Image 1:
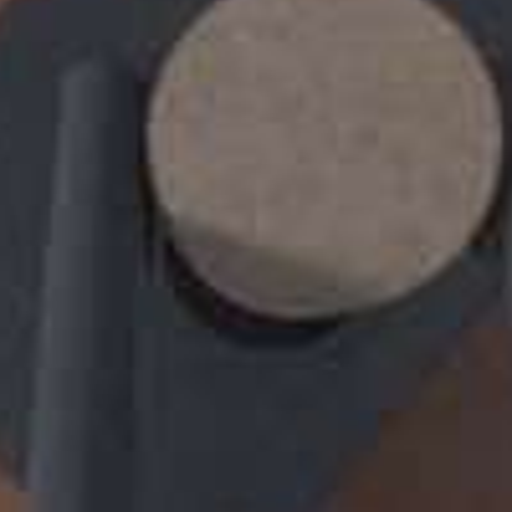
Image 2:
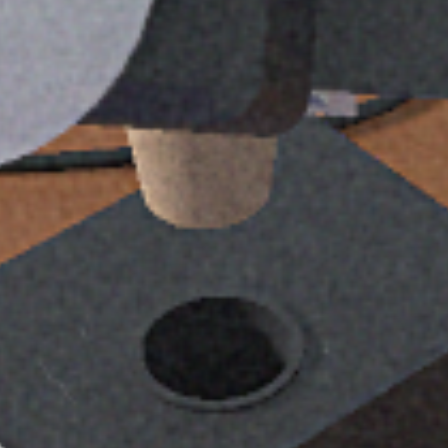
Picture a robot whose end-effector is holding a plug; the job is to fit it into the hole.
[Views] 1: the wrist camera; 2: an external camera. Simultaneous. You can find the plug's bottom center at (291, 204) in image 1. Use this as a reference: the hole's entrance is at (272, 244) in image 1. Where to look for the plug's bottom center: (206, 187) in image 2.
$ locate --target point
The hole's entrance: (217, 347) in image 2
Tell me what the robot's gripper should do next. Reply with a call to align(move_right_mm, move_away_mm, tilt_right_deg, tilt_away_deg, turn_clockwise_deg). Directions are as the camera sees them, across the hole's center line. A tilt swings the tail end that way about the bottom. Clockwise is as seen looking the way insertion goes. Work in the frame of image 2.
align(0.1, 0.1, 0, 0, 0)
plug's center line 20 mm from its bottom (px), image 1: (306, 176)
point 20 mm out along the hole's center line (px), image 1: (281, 225)
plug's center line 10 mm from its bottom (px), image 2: (204, 142)
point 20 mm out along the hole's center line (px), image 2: (212, 266)
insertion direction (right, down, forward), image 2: [0.03, 0.72, 0.69]
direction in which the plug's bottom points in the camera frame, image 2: [0.03, 0.72, 0.69]
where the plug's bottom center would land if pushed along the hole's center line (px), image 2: (217, 347)
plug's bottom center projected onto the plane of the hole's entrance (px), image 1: (272, 245)
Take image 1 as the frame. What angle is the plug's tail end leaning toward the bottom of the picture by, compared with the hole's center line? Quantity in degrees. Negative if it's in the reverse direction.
0
